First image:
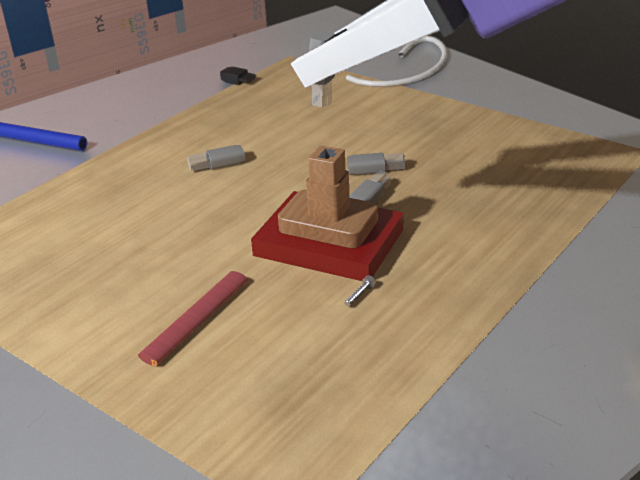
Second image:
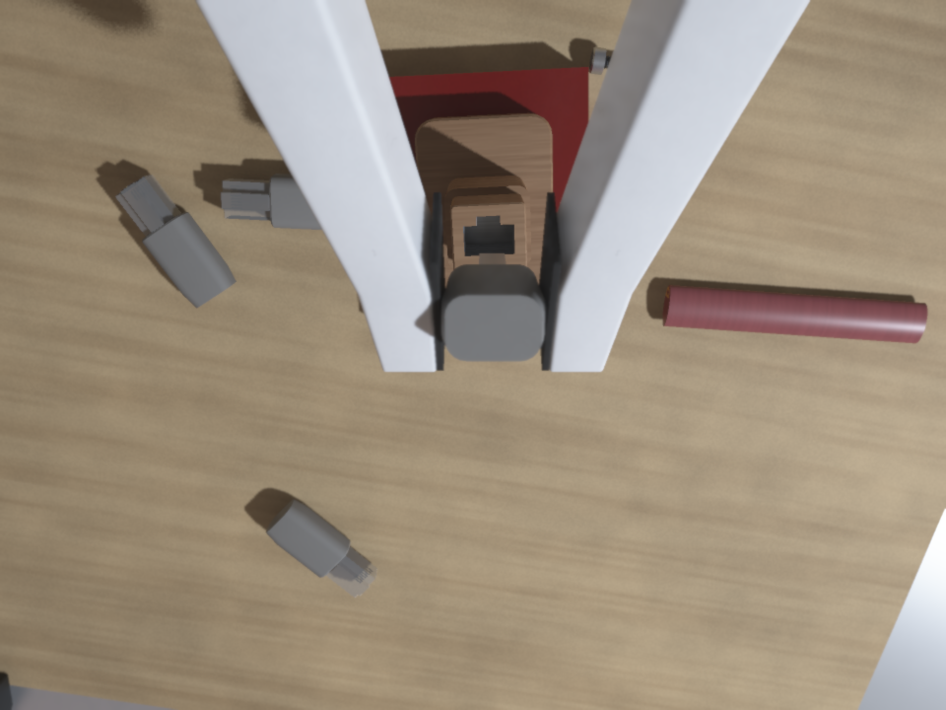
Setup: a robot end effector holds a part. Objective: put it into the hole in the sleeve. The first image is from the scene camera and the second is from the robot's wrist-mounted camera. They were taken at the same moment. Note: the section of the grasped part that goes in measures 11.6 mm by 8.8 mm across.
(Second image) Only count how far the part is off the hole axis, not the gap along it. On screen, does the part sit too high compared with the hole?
No

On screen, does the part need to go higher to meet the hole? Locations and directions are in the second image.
Yes

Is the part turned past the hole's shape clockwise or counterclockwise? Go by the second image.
clockwise

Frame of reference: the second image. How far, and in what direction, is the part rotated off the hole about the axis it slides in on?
3 degrees clockwise

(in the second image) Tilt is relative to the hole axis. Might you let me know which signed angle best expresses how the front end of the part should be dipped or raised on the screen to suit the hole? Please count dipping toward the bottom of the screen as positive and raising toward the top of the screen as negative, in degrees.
-3°

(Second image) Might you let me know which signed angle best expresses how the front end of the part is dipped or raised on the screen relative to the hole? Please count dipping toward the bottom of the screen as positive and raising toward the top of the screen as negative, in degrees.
+3°
